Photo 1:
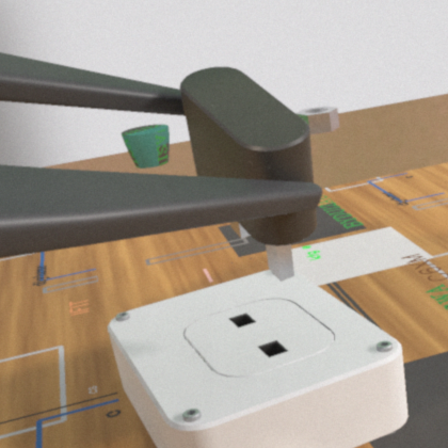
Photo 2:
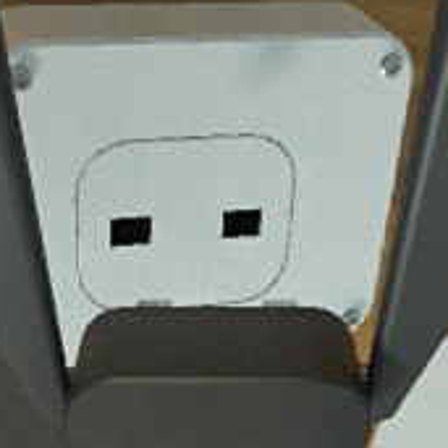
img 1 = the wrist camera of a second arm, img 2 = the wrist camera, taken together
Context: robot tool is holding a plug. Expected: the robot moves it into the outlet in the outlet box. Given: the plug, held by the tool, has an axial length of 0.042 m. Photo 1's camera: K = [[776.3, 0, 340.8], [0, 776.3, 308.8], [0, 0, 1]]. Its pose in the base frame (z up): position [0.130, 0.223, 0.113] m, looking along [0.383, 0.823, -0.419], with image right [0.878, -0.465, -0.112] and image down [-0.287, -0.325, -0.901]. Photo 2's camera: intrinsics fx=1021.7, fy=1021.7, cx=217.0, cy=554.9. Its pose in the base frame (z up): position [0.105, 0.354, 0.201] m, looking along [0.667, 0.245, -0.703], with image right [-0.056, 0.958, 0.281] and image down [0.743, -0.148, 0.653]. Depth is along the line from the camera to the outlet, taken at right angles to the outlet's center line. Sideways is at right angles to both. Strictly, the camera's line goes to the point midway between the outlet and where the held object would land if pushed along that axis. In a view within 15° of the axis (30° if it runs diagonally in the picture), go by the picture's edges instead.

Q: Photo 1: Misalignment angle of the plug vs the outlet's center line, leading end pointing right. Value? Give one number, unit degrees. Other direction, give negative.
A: -1

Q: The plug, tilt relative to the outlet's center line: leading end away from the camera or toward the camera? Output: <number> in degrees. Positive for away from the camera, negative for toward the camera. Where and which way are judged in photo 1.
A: 17

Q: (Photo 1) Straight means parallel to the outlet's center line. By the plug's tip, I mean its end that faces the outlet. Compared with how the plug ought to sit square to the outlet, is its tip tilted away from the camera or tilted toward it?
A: Away from the camera
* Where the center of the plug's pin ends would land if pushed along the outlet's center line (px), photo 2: (184, 252)
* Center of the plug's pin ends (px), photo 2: (217, 309)
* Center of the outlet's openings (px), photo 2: (187, 227)

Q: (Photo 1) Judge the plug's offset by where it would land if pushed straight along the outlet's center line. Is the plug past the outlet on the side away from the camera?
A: Yes
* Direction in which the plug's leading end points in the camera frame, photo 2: [0.00, -0.61, 0.79]
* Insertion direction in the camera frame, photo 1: [0.11, 0.90, 0.42]
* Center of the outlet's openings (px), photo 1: (256, 333)
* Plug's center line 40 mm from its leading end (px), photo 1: (242, 112)
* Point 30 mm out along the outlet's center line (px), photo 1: (238, 229)
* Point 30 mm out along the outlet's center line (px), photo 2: (232, 302)
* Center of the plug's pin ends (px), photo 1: (261, 252)
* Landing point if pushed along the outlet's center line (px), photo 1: (274, 328)
